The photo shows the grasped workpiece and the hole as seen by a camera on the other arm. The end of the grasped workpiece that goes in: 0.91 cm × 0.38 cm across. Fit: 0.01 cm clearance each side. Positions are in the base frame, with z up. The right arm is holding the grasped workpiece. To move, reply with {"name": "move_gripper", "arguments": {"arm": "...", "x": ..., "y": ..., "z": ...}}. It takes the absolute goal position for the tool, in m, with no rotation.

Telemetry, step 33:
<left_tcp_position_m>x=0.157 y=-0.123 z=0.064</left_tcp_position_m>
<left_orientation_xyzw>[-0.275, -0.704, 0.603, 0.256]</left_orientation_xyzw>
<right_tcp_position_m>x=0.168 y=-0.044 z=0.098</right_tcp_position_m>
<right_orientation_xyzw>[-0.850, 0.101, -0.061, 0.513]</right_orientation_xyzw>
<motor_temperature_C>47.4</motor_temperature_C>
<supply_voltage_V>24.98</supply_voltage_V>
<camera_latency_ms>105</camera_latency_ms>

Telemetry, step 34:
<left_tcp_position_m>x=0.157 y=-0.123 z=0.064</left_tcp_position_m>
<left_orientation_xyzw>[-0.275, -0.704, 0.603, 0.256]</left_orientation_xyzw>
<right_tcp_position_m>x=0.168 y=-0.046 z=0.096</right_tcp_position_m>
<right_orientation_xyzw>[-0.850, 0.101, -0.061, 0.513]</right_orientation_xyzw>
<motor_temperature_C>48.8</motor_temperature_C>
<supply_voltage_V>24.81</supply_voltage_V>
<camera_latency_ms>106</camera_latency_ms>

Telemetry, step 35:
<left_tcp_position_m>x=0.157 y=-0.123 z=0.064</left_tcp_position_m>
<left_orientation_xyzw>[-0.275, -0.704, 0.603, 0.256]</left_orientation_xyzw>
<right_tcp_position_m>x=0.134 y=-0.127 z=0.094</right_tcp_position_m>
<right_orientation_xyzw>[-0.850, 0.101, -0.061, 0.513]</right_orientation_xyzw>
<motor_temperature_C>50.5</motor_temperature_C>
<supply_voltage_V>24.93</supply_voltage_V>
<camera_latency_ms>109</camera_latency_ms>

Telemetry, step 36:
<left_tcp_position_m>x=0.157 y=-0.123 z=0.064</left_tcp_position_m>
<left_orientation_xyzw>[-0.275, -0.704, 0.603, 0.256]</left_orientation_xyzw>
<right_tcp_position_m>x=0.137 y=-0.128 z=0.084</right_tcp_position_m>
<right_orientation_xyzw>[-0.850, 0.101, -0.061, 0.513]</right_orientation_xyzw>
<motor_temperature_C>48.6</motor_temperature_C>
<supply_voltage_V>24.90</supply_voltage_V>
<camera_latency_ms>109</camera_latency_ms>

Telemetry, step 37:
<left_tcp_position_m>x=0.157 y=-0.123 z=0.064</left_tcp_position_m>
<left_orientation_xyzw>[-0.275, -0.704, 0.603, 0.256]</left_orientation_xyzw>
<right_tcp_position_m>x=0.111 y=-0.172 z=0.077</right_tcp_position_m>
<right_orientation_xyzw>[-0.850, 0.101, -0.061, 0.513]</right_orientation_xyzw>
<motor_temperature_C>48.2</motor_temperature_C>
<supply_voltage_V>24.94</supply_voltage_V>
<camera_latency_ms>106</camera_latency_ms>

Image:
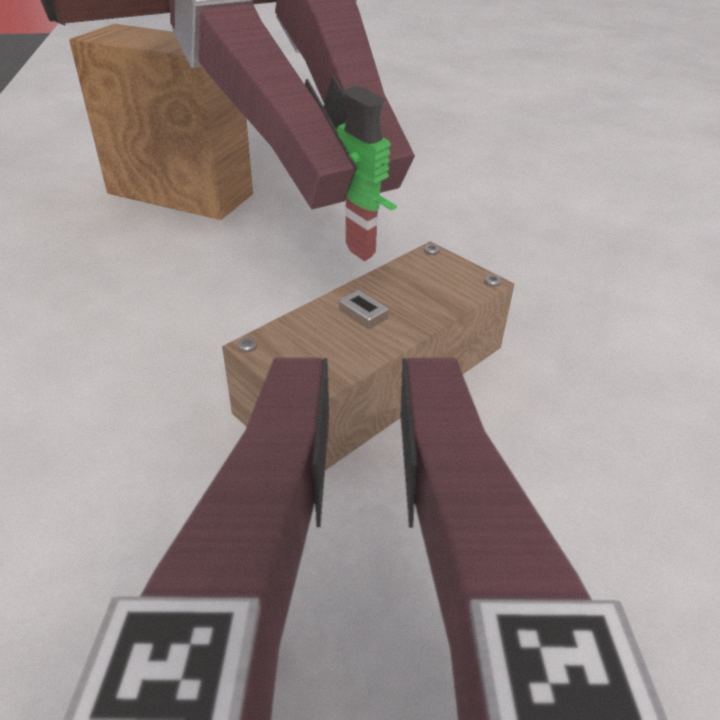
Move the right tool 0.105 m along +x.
{"name": "move_gripper", "arguments": {"arm": "right", "x": 0.216, "y": -0.172, "z": 0.077}}
